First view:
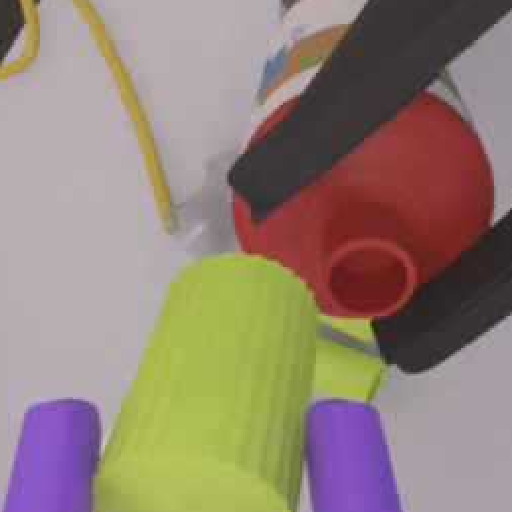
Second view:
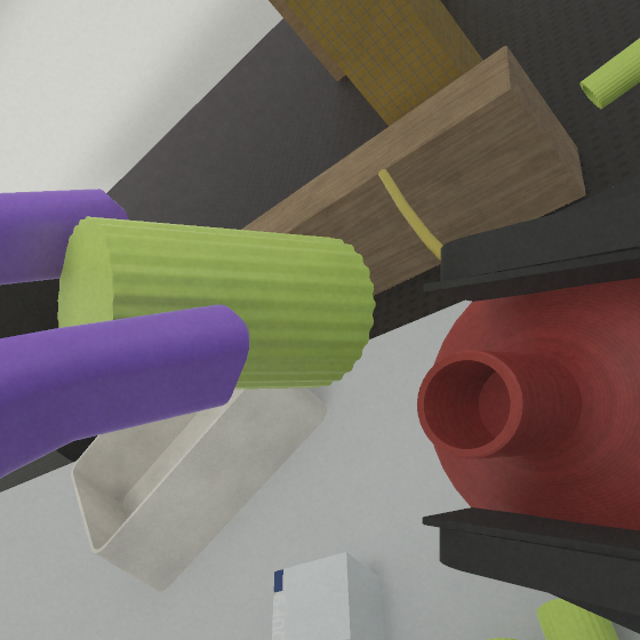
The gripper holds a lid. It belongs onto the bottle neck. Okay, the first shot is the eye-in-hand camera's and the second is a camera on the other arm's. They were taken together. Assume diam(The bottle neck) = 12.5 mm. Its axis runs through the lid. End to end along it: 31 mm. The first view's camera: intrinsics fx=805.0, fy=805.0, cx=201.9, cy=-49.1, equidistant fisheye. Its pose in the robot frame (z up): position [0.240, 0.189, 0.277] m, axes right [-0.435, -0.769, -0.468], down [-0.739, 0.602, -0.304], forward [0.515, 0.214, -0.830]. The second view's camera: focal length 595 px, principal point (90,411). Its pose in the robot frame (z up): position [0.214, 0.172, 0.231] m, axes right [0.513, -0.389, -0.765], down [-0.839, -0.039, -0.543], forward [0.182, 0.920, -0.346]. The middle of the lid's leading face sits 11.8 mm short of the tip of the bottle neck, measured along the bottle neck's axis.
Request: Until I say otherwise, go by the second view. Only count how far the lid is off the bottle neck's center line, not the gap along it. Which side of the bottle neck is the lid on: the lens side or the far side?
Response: the far side
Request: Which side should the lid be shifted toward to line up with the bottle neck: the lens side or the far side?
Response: the lens side
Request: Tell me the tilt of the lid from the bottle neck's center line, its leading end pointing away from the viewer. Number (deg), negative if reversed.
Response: -3
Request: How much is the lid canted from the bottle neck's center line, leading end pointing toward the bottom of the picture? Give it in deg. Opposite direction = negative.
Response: -2
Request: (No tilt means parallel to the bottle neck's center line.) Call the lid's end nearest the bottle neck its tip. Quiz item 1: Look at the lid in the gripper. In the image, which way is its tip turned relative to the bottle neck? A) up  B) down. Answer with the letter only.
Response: A
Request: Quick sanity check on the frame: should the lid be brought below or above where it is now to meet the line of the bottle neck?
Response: Below
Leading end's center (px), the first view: (240,315)
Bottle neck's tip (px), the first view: (368,281)
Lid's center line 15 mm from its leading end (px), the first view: (219,402)
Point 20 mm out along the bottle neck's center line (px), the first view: (373,376)
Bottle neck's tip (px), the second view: (464,404)
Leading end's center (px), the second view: (317,314)
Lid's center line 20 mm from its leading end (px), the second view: (172,309)
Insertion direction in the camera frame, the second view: [0.92, -0.01, 0.39]
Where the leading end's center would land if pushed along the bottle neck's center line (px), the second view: (387,319)
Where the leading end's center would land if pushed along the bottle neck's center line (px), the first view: (251,265)
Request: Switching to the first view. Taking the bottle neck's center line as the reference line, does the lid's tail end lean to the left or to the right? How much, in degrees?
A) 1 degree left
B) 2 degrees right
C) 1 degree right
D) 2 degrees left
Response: D
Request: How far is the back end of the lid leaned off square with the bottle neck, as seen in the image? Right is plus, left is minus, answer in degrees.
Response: -2°
